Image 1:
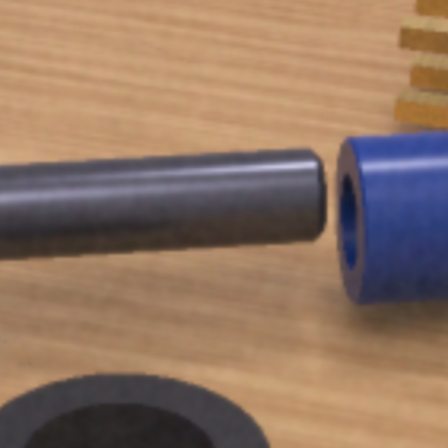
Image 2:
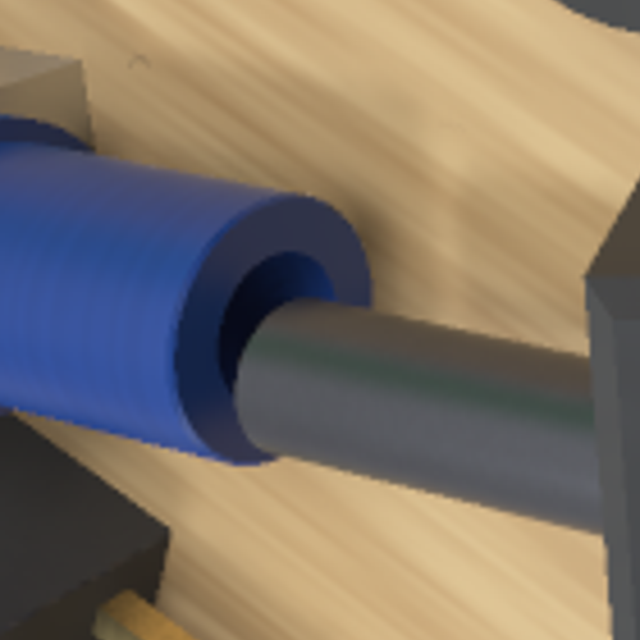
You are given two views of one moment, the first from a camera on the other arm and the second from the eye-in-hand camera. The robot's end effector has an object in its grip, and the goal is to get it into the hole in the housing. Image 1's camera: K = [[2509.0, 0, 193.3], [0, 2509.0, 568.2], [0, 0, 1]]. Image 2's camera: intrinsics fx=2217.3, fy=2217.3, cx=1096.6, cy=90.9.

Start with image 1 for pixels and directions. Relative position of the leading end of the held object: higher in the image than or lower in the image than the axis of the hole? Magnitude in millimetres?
3.8 mm higher

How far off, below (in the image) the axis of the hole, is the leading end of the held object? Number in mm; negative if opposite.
-3.8
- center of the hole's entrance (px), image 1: [349, 221]
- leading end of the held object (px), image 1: [320, 194]
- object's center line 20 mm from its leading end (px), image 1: [173, 203]
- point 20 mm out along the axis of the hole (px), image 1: [202, 230]
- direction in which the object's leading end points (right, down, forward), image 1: [0.99, -0.07, 0.11]
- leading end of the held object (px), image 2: [284, 372]
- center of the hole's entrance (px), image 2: [278, 330]
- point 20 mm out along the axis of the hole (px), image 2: [473, 374]
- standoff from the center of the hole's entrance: 3.7 mm
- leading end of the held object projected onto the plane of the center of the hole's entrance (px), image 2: [248, 364]
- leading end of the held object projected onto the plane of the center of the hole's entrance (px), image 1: [348, 192]

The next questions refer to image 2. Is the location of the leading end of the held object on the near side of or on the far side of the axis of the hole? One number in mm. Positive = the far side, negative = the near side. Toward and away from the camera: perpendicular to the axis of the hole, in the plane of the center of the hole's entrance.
-2.2

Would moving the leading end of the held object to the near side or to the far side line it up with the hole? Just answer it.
far side
